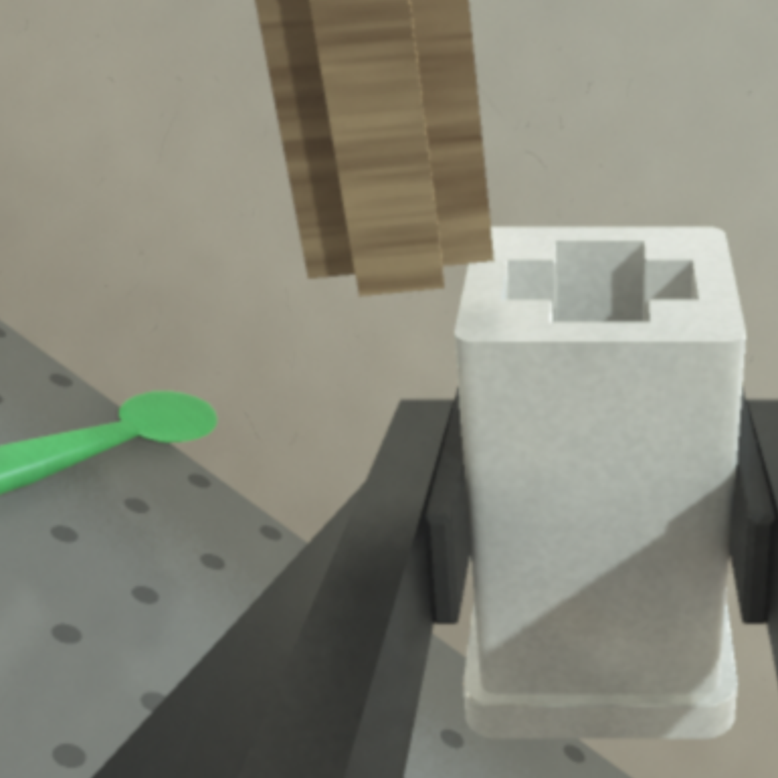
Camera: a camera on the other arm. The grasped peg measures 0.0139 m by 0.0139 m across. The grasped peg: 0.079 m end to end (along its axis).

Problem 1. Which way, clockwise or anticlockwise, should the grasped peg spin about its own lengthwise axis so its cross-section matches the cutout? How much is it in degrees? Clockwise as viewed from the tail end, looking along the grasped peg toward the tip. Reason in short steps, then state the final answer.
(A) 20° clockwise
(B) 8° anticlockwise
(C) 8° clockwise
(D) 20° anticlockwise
Across its tip, its midline runs from (310, 262) to (492, 245)
Matched to the cutout, that would run from (311, 257) to (492, 249)
So it's rolled about 8° anticlockwise
Final answer: C
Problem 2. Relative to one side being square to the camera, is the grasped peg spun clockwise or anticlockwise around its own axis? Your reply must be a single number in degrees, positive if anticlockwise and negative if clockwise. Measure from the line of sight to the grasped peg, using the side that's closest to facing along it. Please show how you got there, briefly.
Across its tip, its midline runs from (310, 262) to (492, 245)
Square to the camera, that would run from (310, 264) to (491, 243)
So it's rolled about 3° clockwise
Final answer: -3
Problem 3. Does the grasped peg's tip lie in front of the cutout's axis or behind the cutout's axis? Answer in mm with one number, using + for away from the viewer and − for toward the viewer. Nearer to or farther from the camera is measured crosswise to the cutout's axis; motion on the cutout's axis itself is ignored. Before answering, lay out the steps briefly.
Tip at (401, 253), cutout at (600, 279)
Gap along the axis ≈ 3.2 mm
Pushed straight in, it lands at (405, 291)
Its miss has a component of 5.1 px toward the viewer
Scale that way ≈ 5.42 px/mm
Offset = 5.1 / 5.42 = 0.9 mm
Final answer: -0.9
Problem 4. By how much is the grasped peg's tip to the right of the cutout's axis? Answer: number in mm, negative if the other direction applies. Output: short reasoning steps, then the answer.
Tip at (401, 253), cutout at (600, 279)
Gap along the axis ≈ 3.2 mm
Pushed straight in, it lands at (405, 291)
Its miss has a component of 195.1 px to the left
Scale that way ≈ 12.73 px/mm
Offset = 195.1 / 12.73 = 15.3 mm
Final answer: -15.3
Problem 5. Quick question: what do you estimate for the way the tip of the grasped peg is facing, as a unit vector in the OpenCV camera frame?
[0.04, 0.82, 0.56]
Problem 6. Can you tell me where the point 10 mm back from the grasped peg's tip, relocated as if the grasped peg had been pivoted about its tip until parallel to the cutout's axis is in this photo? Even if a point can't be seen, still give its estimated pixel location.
(389, 124)
